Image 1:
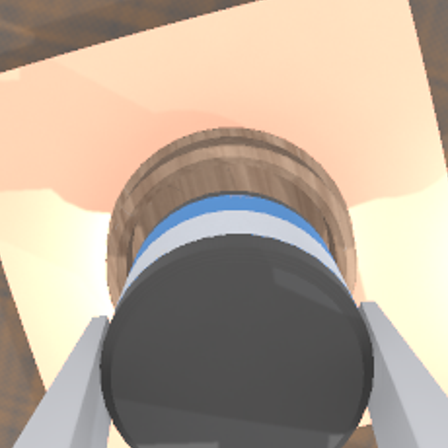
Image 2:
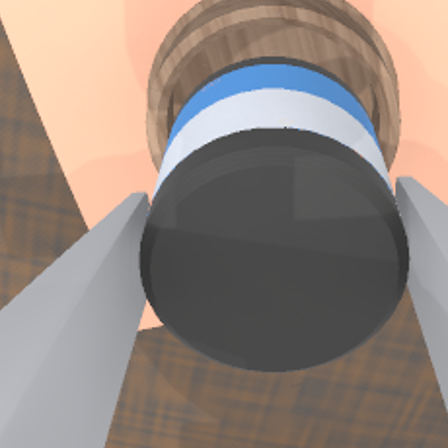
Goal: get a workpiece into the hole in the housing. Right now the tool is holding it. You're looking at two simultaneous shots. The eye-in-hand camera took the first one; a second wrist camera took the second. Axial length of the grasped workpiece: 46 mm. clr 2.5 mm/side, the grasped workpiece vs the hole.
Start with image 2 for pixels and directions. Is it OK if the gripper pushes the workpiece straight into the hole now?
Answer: Yes. It's lined up and straight, so slide it straight in.

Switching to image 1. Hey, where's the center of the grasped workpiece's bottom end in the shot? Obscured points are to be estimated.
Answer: (233, 288)

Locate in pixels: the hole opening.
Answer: (231, 271)

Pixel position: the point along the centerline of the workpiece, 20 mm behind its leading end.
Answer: (234, 322)

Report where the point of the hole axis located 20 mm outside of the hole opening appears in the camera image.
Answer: (233, 301)

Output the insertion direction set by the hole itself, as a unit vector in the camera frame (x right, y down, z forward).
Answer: [0.03, -0.16, 0.99]

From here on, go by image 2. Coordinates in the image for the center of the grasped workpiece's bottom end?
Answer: (272, 151)

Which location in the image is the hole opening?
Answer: (273, 131)

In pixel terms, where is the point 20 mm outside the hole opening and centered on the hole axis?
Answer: (273, 172)

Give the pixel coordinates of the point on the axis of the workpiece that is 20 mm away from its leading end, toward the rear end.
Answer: (273, 197)

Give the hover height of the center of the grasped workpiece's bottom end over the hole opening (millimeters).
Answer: 11.0

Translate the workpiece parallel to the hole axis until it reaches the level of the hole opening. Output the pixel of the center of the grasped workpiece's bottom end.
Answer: (272, 130)

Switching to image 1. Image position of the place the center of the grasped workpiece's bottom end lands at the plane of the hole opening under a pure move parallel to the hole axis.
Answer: (232, 272)
